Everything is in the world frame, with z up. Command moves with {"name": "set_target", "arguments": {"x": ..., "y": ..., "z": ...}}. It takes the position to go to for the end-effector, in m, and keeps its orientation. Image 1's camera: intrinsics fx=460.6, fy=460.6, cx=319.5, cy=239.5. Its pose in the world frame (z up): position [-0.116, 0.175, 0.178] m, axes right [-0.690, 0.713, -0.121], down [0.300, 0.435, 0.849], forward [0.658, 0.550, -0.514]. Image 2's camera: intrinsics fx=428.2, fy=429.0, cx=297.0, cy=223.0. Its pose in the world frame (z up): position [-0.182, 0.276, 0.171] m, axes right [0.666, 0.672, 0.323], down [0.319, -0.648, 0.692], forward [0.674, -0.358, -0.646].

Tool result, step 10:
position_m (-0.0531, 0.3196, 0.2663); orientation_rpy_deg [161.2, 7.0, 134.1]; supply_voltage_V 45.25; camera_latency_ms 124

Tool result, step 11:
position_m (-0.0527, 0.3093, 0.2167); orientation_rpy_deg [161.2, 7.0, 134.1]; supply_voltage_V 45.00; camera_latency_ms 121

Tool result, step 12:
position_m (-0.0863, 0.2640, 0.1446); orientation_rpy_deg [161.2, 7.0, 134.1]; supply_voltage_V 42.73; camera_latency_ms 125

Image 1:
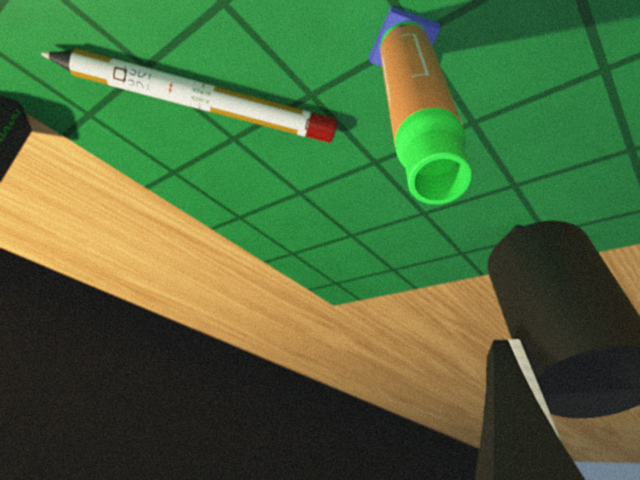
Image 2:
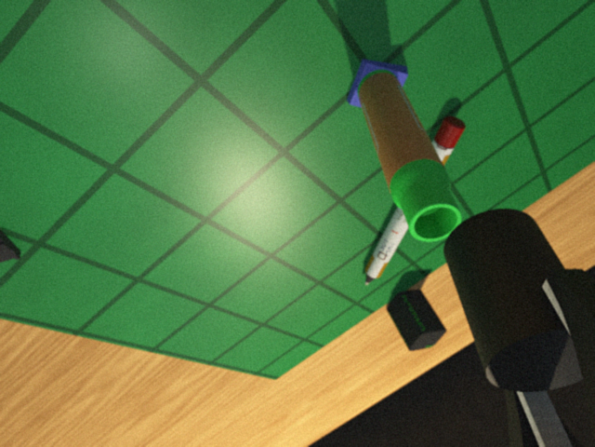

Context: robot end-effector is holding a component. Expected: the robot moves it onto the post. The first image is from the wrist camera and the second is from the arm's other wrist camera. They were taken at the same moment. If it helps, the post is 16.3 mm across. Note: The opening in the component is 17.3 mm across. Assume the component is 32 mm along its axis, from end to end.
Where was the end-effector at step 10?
(-0.0531, 0.3196, 0.2663)
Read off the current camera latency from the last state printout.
125 ms
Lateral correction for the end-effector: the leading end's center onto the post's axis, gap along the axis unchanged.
{"name": "set_target", "arguments": {"x": -0.0751, "y": 0.2502, "z": 0.1456}}
